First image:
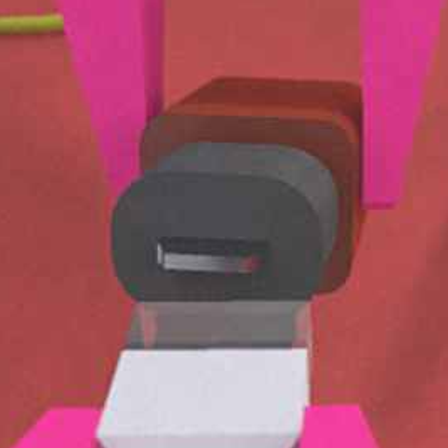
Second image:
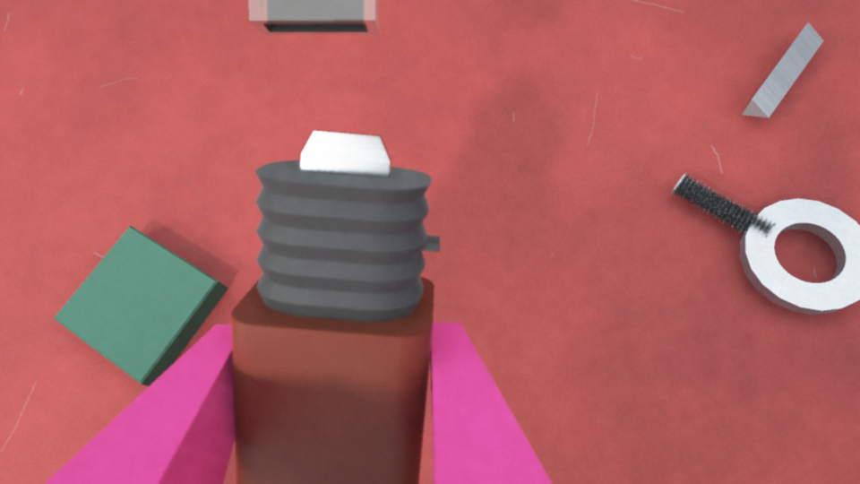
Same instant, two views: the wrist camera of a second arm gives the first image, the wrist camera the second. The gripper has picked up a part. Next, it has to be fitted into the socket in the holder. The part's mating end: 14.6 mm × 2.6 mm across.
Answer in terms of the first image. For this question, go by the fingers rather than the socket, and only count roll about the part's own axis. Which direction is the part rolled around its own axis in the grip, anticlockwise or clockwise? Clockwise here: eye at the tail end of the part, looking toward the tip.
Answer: anticlockwise

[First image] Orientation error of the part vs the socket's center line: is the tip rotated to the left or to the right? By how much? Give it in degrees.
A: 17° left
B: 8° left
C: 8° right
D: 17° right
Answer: B

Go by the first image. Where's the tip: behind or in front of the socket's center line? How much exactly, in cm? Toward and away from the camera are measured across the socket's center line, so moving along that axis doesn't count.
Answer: behind, 0.25 cm

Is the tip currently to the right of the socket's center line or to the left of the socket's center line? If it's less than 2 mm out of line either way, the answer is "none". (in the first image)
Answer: left

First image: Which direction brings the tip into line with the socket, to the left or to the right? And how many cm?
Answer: right, 0.40 cm

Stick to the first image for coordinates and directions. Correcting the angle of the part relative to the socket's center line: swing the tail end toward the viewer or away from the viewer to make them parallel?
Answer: toward

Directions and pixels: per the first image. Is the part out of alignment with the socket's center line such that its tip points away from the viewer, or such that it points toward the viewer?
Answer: toward
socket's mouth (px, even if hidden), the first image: (226, 328)
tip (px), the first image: (205, 263)
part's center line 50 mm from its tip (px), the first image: (268, 175)
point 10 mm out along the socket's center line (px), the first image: (234, 281)
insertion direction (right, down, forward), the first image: [0.02, 0.54, -0.84]
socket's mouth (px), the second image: (316, 28)
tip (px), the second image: (347, 133)
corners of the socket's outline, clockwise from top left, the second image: (267, 25), (362, 25), (364, 31), (272, 31)
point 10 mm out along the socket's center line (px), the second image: (318, 91)
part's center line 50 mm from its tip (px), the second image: (338, 397)
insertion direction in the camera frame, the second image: [-0.01, -1.00, -0.06]
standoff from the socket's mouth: 1.65 cm
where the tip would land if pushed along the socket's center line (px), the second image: (346, 30)
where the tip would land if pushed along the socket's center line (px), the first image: (188, 338)
